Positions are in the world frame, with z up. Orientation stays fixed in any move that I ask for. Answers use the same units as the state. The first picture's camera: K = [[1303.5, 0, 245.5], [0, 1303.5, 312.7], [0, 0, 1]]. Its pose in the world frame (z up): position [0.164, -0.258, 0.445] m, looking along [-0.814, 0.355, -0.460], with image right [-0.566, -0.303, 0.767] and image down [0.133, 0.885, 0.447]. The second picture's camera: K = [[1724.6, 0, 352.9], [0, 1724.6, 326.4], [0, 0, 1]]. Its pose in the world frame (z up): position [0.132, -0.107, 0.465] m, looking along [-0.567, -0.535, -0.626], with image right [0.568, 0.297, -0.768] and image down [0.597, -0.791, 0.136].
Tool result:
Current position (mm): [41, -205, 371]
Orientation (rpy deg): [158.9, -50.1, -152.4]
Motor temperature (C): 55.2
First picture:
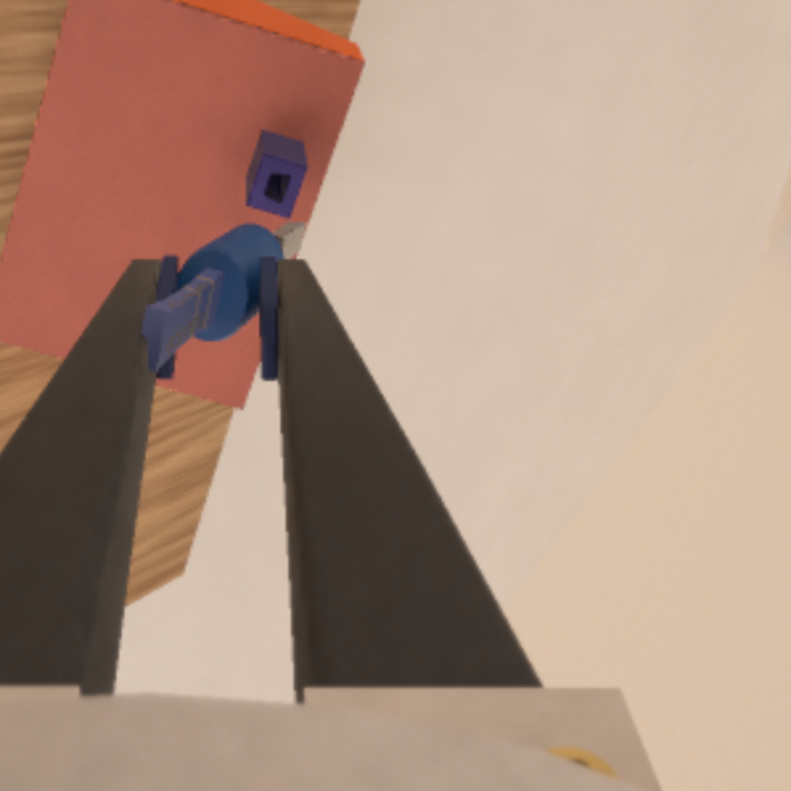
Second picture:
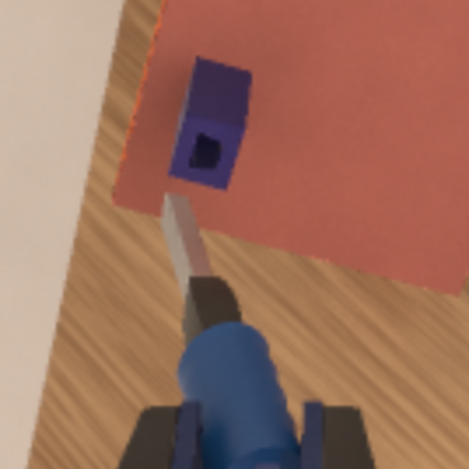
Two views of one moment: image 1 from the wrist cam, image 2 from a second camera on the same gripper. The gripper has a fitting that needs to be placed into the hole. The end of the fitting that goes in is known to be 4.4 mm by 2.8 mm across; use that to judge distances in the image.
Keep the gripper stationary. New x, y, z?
[41, -205, 371]
